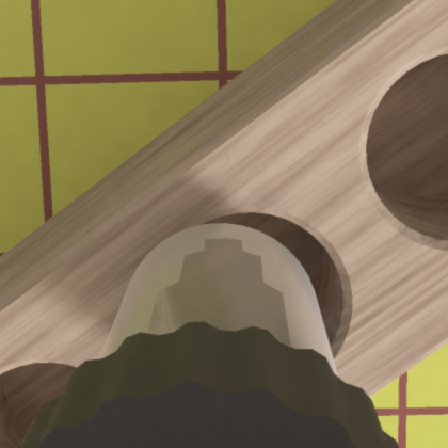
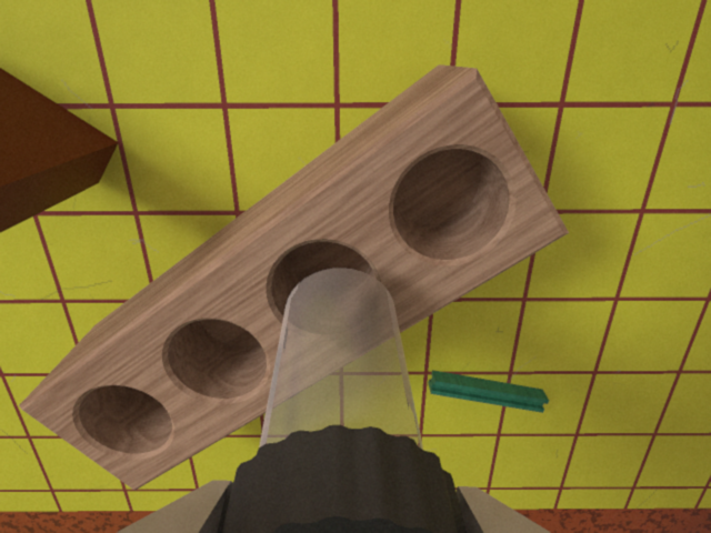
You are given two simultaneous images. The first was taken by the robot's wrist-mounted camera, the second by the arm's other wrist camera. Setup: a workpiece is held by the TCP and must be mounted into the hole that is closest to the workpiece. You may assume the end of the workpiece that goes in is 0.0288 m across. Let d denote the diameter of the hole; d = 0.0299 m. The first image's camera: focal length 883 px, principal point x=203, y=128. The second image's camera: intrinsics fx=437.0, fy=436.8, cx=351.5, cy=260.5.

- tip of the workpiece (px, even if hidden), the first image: x=220, y=316
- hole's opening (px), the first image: x=249, y=305
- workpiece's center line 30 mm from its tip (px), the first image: x=215, y=405
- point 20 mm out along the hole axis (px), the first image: x=255, y=361
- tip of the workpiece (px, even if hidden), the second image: x=340, y=313
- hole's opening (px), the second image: x=324, y=292
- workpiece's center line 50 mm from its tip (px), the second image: x=341, y=491
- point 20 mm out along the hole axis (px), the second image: x=319, y=334
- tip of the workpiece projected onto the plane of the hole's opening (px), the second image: x=340, y=298
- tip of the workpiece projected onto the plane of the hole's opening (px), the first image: x=220, y=295

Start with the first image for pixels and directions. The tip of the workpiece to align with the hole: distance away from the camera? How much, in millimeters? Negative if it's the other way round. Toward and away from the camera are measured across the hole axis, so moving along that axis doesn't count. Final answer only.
1.9

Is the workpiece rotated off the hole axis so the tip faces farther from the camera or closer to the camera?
farther

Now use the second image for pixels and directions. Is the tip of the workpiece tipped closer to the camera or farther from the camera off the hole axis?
closer
